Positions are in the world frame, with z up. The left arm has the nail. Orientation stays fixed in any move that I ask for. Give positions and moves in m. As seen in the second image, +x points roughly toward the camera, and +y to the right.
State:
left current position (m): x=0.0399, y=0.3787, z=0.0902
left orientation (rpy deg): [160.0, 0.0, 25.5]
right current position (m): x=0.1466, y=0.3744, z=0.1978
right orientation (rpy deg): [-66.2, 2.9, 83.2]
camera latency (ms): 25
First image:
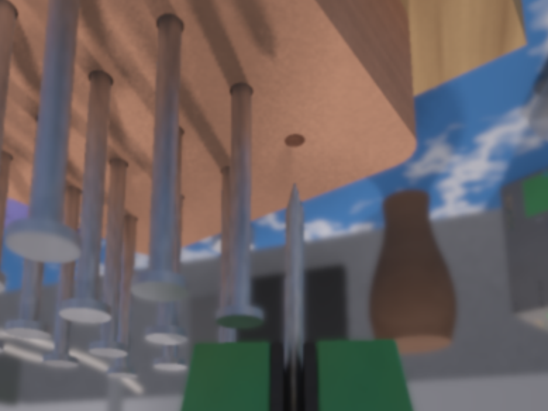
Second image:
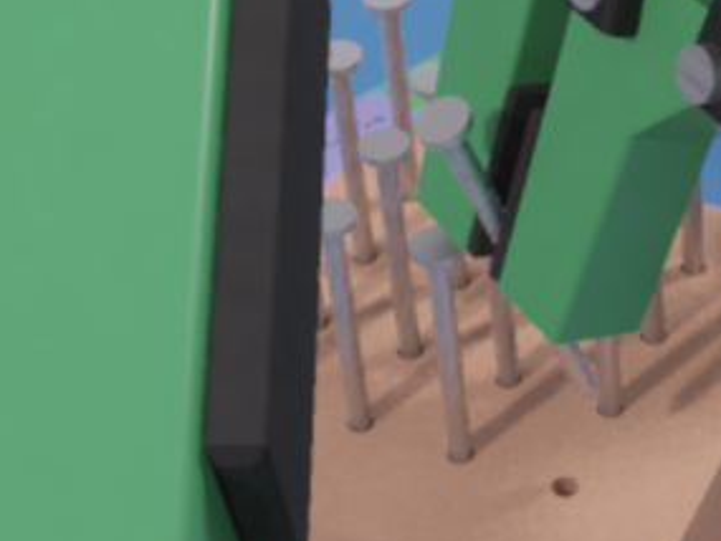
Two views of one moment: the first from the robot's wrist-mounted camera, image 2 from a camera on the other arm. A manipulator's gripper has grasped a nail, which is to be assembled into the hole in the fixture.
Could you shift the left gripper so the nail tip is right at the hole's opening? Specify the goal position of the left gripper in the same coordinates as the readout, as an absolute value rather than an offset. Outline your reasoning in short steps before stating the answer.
Now at x=0.0399, y=0.3787, z=0.0902
Move by x=0.0019, y=-0.0037, z=-0.0088
x: 0.0399 + 0.0019 = 0.0418
y: 0.3787 - 0.0037 = 0.3750
z: 0.0902 - 0.0088 = 0.0814
=> x=0.0418, y=0.3750, z=0.0814
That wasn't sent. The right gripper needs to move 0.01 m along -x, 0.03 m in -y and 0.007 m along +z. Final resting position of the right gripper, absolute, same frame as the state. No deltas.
x=0.1366, y=0.3444, z=0.2048
